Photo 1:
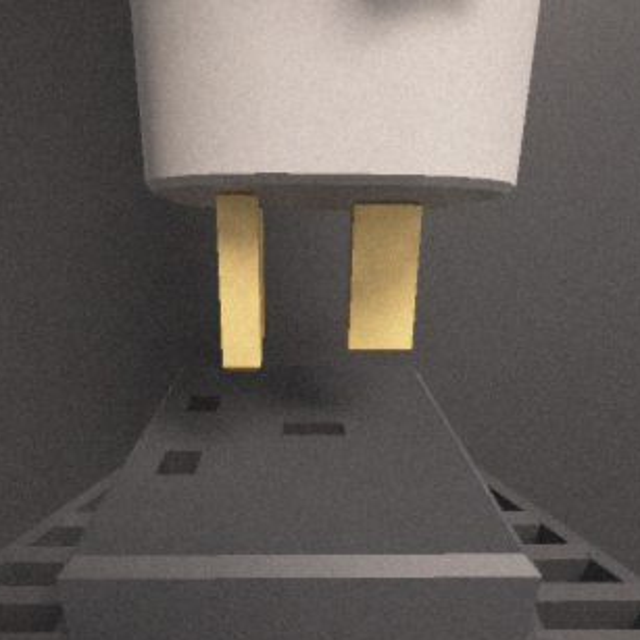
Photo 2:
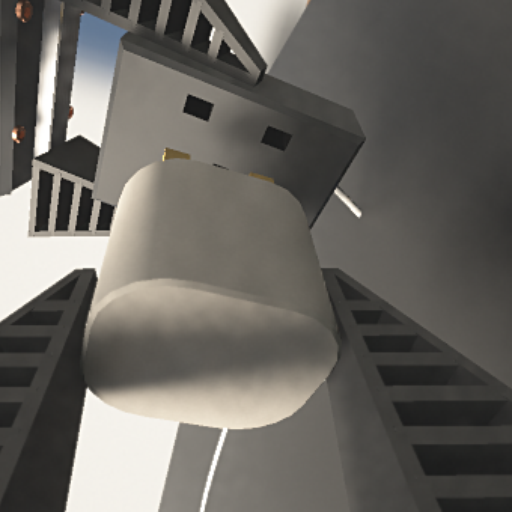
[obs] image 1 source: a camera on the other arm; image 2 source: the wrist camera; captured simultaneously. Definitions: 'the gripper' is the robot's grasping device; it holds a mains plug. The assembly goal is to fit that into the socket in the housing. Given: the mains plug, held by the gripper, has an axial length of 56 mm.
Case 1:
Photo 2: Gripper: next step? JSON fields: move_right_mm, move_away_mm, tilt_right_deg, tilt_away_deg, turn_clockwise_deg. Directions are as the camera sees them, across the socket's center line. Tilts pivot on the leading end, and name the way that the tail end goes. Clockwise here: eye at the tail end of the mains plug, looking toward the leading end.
{"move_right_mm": 3.0, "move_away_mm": -7.9, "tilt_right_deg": -5, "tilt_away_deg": -2, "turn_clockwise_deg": 2}
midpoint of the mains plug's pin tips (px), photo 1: (320, 350)
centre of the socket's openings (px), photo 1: (260, 429)
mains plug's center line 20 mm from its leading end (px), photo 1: (323, 178)
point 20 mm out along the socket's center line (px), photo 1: (254, 281)
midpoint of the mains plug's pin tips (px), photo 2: (207, 200)
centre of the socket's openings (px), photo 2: (225, 156)
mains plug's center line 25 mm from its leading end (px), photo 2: (207, 260)
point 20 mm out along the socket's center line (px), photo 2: (220, 191)
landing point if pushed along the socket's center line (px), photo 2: (210, 180)
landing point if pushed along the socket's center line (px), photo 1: (319, 432)
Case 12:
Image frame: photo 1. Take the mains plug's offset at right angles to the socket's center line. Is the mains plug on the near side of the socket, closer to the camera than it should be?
Yes
